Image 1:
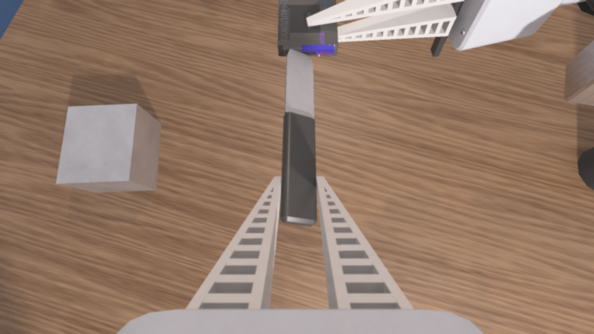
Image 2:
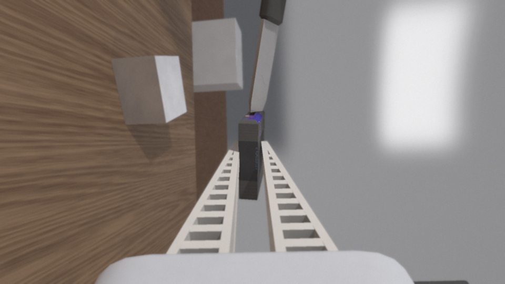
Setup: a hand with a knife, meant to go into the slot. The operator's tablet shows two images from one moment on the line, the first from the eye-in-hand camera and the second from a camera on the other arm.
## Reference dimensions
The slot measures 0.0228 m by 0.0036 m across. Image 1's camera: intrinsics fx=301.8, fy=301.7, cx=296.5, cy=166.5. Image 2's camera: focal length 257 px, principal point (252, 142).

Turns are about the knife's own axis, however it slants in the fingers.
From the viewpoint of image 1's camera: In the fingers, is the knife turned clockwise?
Yes
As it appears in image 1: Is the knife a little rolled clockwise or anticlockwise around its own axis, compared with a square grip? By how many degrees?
24° clockwise
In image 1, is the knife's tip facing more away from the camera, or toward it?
Away
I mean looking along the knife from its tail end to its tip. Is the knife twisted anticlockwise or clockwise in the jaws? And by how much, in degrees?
24° clockwise
